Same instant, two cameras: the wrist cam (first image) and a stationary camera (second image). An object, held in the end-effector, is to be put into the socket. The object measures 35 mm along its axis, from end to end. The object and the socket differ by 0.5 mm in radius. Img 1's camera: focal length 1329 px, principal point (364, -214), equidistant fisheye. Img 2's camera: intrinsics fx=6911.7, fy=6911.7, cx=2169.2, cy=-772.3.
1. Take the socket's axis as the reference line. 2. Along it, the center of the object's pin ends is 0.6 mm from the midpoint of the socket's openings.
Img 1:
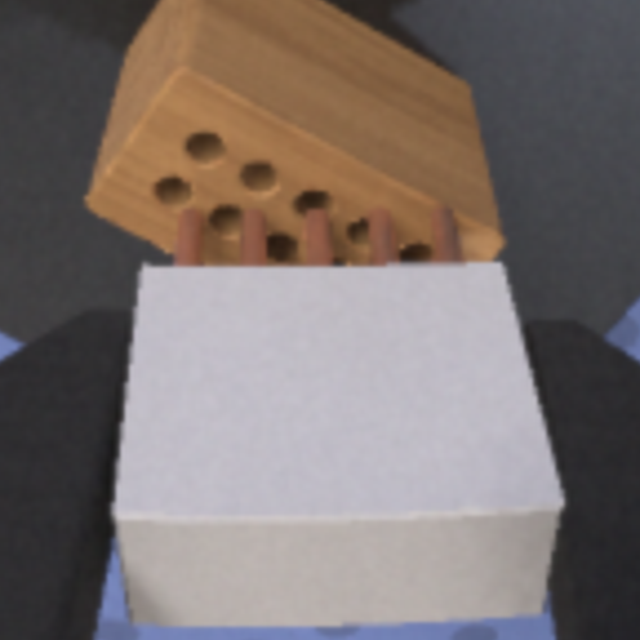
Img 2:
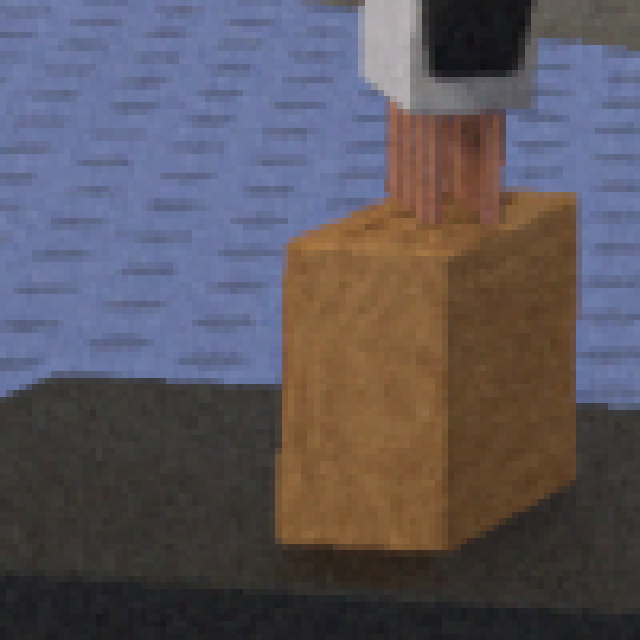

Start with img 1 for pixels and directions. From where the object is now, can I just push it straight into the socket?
No. Roll the object 32° clockwise, as seen from its tail end. Move the object 2 mm to the left and 1 mm toward the viewer. Then guide it straight in.
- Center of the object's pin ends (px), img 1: (316, 242)
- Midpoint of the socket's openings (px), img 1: (296, 228)
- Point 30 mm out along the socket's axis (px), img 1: (293, 491)
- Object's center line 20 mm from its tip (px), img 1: (327, 409)
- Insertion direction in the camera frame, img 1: [-0.03, -0.27, 0.96]
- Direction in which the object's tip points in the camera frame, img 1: [-0.07, -0.29, 0.95]
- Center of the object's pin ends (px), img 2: (443, 206)
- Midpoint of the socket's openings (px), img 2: (435, 216)
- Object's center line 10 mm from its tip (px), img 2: (446, 97)
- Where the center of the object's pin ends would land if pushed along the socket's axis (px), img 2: (442, 213)
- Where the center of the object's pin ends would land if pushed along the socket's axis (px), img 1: (316, 238)
